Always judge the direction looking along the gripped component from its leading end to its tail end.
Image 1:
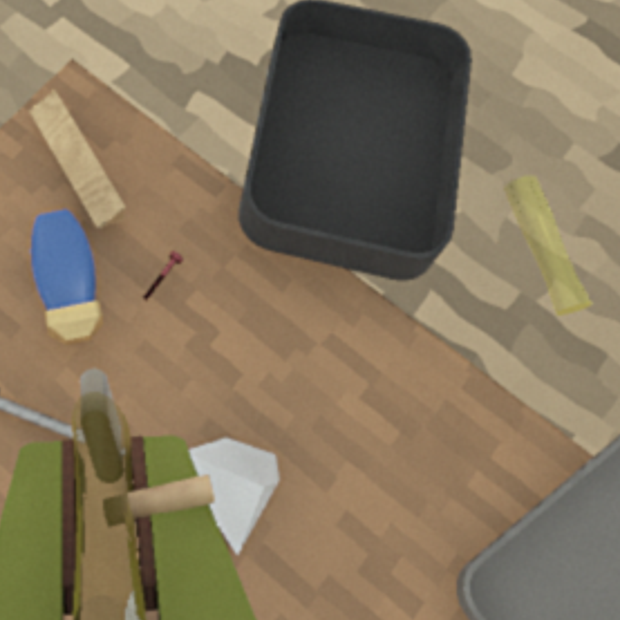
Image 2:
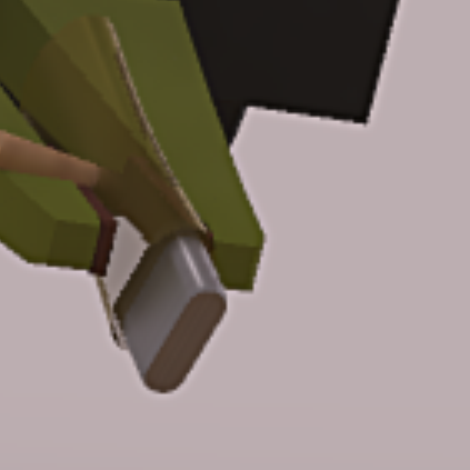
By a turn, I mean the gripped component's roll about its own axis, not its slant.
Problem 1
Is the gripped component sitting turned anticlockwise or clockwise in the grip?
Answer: Clockwise
